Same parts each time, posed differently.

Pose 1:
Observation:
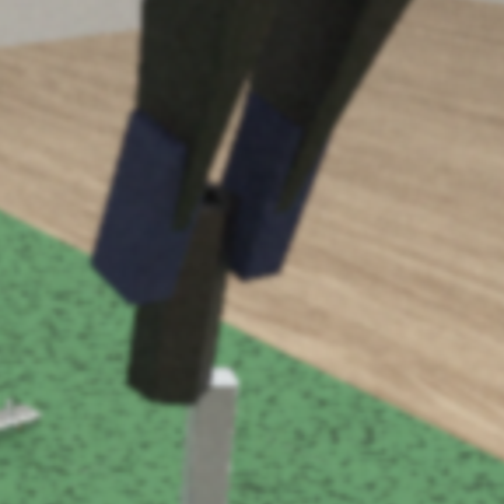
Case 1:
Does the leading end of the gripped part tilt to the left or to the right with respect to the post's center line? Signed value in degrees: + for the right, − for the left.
-3

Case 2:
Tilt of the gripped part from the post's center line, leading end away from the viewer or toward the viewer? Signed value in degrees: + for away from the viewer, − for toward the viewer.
6

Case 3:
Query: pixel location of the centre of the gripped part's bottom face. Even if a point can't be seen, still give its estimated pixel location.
x=167, y=387

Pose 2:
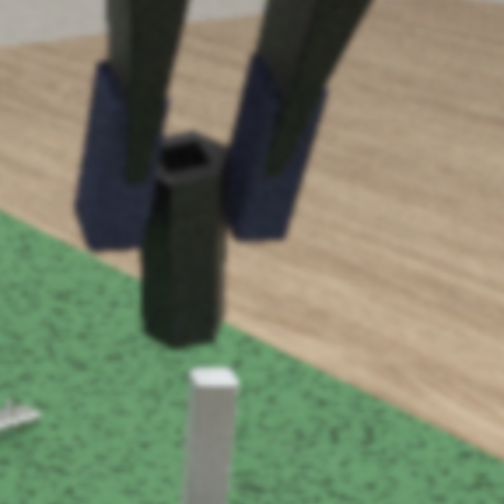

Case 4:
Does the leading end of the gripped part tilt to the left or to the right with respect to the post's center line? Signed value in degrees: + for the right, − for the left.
3

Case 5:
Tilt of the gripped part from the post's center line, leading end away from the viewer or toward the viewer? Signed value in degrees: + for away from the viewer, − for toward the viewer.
21

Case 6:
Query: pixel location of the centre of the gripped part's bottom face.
x=183, y=324

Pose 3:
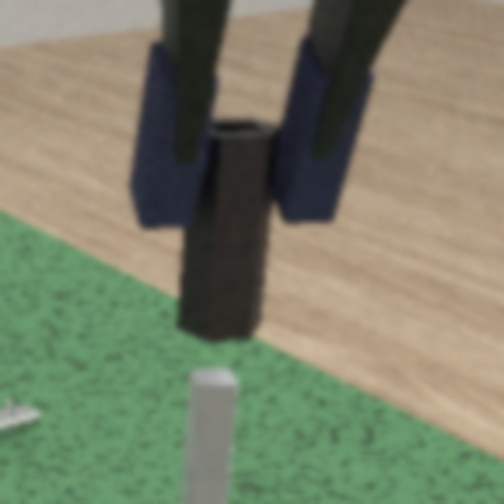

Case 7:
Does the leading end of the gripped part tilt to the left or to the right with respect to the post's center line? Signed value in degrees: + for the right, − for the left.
0

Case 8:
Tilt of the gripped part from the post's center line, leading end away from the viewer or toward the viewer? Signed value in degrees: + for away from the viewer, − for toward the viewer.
0

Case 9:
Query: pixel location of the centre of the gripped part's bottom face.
x=218, y=329

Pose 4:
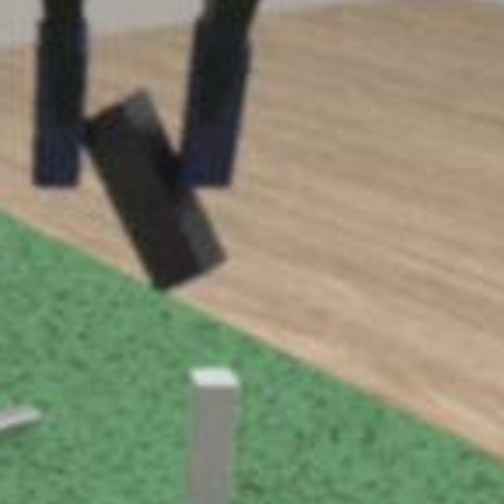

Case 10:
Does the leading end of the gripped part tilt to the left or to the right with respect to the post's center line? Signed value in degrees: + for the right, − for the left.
29

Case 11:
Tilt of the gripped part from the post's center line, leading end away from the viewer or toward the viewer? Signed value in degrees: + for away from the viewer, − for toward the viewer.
-11

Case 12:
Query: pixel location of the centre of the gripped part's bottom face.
x=191, y=276

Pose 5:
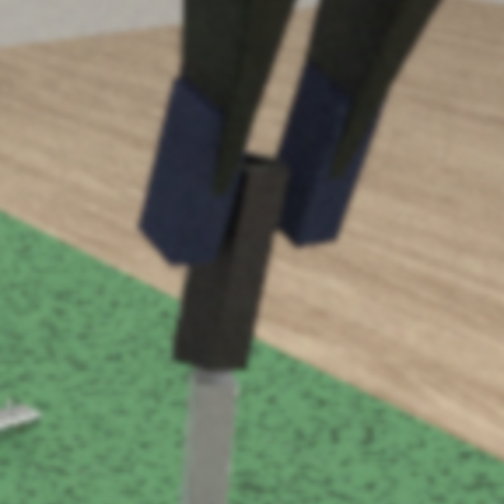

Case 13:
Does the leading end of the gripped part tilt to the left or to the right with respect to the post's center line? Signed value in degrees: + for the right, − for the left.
-6

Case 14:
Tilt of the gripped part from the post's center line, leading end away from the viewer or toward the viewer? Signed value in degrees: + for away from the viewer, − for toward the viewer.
-2

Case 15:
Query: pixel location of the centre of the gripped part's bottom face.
x=208, y=358

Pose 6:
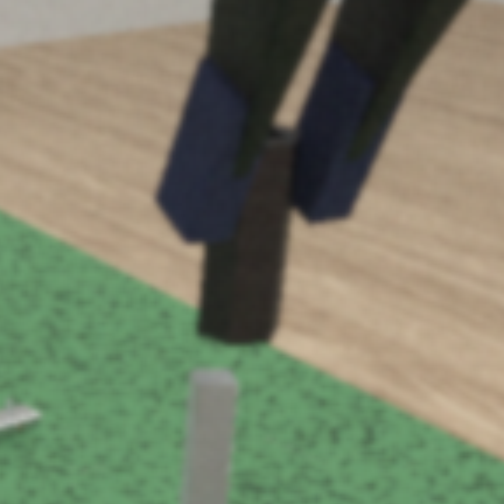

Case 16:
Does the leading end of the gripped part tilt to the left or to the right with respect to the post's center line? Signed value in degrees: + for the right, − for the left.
0

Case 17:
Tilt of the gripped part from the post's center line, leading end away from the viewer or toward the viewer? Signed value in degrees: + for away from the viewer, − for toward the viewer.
2

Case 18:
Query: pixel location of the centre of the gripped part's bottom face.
x=237, y=331

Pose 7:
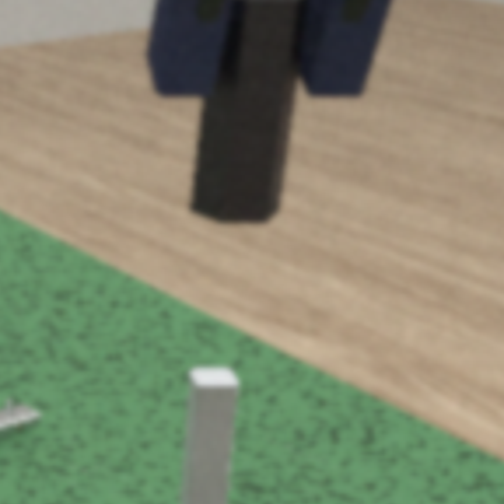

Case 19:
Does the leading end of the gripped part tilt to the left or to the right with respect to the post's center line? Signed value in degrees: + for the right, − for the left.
-2

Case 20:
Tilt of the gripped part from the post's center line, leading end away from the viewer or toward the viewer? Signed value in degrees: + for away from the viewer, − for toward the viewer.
0

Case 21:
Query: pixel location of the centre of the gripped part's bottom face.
x=234, y=213

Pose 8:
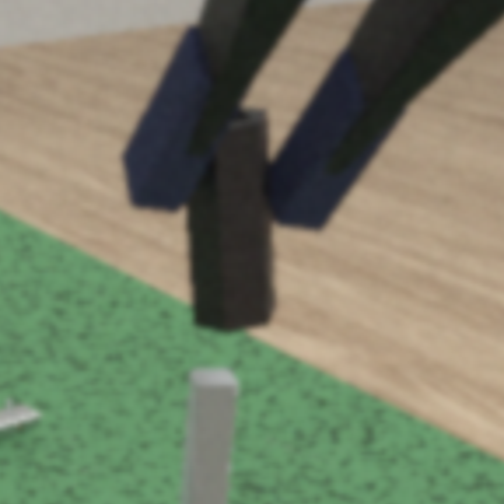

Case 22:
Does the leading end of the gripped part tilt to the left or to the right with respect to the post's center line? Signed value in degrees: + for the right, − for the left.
7

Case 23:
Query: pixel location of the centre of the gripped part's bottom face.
x=234, y=318
